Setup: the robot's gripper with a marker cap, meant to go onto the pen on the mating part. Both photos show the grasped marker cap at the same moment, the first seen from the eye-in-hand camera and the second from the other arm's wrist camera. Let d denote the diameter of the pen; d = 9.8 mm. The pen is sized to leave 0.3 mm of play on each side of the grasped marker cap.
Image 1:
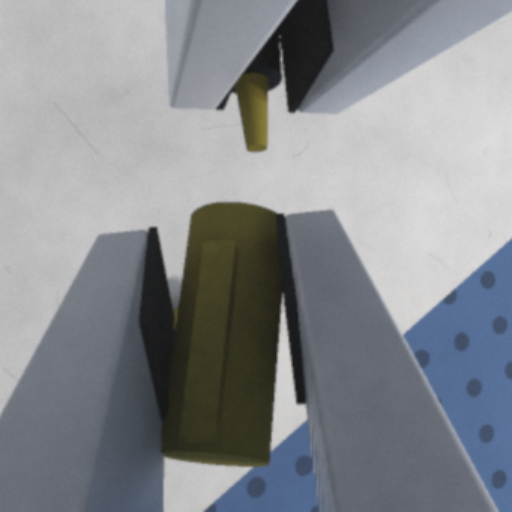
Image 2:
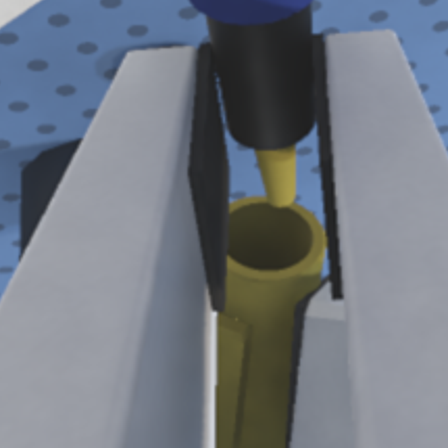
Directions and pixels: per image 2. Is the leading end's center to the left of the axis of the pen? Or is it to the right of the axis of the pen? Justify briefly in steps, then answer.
Leading end at (266, 235), pen at (281, 196)
Gap along the axis ≈ 9.2 mm
Pushed straight on, it lands at (258, 174)
Its miss has a component of 19.9 px left
Scale that way ≈ 9.72 px/mm
Offset = 19.9 / 9.72 = 2.0 mm
Final answer: left

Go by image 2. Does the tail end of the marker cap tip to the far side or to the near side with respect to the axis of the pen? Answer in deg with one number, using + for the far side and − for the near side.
-2

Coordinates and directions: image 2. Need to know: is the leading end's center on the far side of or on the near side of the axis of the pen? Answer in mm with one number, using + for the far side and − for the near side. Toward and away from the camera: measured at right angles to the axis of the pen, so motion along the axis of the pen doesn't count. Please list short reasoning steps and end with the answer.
Image 2: leading end at (266, 235), pen at (281, 196)
Image 1: leading end at (239, 220), pen at (256, 148)
Let g be the gap along the axis, d the offset away from image 2's camera, and s the offset to the right in image 2
s ≈ -2.0 mm
In image 2 it looks 3.9 mm out along the axis: 0.7 g - 0.71 d - 0.01 s = 3.9
In image 1 it looks 9.6 mm out along the axis: 0.93 g + 0.35 d + 0.13 s = 9.6
Solving: g = 9.2 mm, d = 3.6 mm
Final answer: 3.6

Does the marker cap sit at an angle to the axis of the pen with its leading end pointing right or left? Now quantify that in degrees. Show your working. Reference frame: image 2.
Leading end at (266, 235)
30 mm back along its center line: (245, 415)
If it were straight, that would be at (289, 403)
The difference has a component of 44.7 px left
At about 8.17 px/mm, that's 44.7 / 8.17 = 5.5 mm
Its tail end leans asin(5.5 / 30) = 11° that way, so its leading end points right
Final answer: right, 11°

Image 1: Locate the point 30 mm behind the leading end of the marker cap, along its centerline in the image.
(214, 454)

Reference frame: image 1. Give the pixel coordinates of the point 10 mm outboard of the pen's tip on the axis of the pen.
(262, 218)

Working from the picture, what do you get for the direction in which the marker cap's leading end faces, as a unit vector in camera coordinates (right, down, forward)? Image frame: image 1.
[0.08, -0.89, 0.45]

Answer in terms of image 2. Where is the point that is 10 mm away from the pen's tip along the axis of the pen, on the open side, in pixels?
(289, 263)

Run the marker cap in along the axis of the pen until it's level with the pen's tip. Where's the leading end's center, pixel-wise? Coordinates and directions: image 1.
(235, 157)
